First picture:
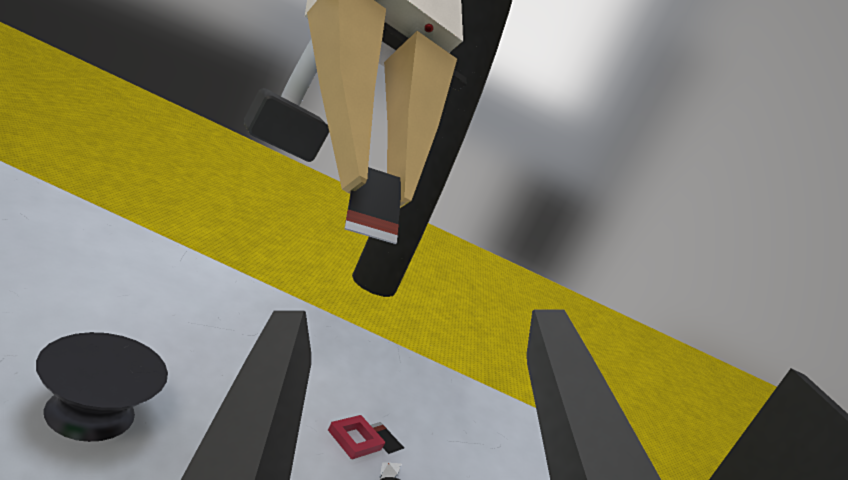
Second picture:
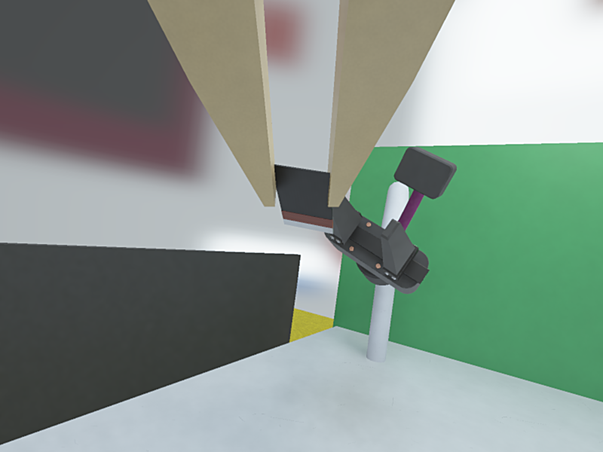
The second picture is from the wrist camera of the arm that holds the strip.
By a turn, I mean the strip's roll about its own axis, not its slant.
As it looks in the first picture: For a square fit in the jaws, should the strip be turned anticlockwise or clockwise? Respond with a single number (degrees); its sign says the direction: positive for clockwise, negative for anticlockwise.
18
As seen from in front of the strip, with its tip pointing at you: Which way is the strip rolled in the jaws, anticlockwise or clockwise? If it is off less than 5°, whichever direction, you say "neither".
Anticlockwise
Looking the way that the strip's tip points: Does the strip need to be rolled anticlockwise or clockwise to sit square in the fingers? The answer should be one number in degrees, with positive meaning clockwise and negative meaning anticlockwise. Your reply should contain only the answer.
-18
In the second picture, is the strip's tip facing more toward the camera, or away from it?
Away
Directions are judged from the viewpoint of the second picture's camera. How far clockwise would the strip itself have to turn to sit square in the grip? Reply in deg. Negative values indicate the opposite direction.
-18
